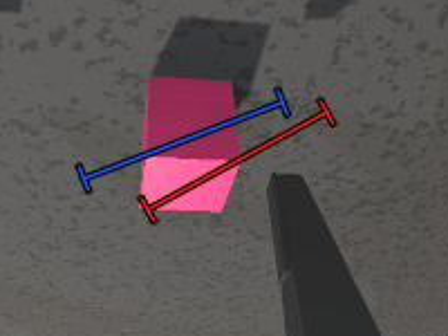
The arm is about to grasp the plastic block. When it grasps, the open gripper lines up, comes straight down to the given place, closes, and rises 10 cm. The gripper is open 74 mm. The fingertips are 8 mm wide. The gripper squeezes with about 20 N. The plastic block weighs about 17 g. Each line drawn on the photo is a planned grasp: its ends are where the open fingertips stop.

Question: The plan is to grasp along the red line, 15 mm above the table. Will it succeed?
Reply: No.
